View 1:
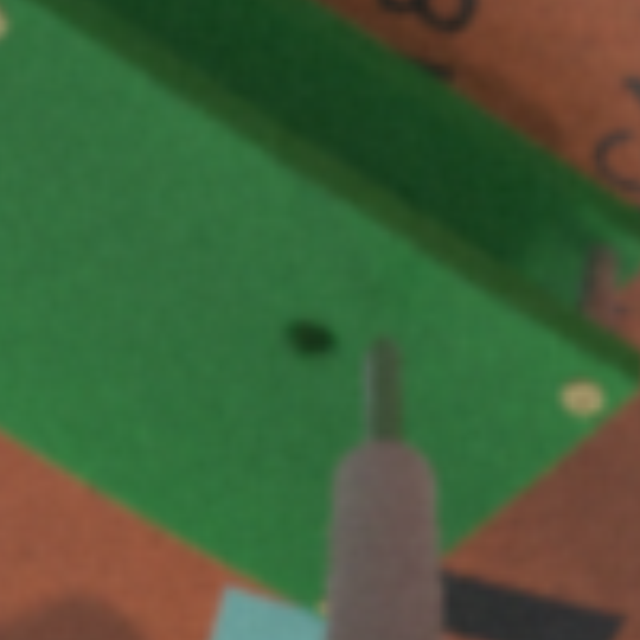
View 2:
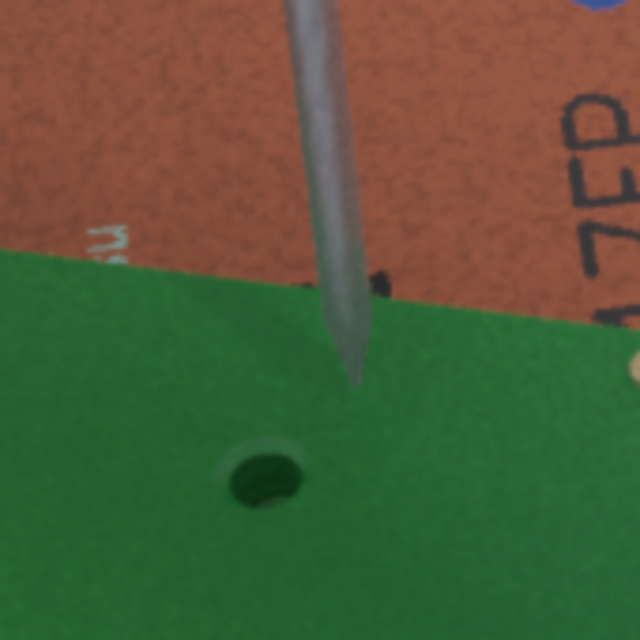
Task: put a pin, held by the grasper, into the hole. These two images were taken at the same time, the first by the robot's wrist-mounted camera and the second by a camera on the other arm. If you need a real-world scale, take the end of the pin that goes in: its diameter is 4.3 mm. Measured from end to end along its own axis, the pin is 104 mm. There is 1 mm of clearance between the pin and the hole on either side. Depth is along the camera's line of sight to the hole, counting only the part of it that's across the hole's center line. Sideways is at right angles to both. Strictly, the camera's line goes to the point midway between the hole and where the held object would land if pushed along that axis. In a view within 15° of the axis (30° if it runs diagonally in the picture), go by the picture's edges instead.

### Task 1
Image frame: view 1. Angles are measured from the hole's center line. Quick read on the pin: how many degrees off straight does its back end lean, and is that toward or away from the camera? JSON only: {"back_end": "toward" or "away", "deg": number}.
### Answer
{"back_end": "toward", "deg": 22}
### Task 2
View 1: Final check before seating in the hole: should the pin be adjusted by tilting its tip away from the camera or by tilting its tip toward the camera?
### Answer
It should be adjusted by tilting its tip 22° toward the camera.
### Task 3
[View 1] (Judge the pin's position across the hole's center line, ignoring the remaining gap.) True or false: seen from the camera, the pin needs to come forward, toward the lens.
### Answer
False
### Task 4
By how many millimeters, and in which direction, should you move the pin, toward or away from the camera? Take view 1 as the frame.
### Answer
7.2 mm away from the camera
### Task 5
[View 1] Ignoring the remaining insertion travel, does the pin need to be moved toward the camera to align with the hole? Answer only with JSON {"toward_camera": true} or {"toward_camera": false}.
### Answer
{"toward_camera": false}
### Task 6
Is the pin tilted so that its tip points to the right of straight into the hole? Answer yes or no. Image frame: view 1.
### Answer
no
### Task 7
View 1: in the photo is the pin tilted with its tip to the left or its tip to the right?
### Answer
left
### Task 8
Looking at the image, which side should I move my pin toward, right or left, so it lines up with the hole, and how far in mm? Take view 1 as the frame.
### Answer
Left, 8.7 mm
